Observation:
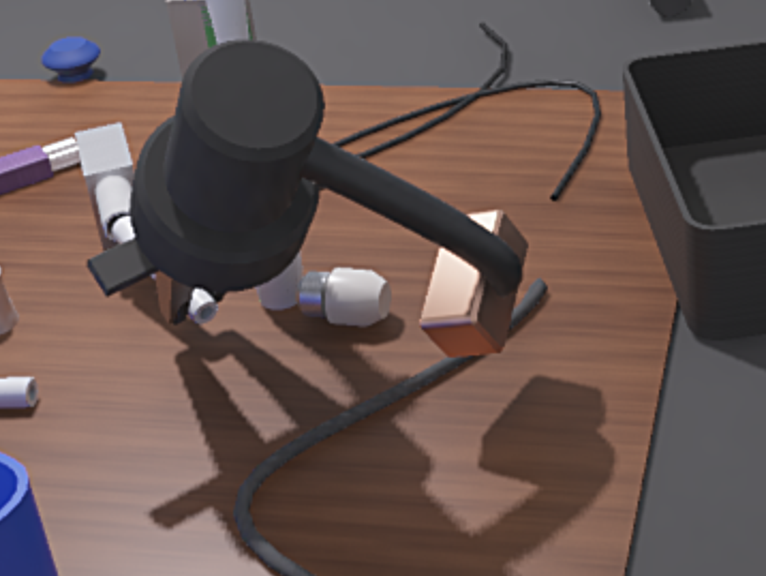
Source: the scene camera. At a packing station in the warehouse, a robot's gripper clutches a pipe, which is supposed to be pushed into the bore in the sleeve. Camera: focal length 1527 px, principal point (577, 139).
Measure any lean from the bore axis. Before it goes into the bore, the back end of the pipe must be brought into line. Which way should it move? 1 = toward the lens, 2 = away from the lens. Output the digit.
1
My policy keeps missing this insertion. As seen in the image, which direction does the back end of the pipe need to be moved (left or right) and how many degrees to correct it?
Left, 20 degrees
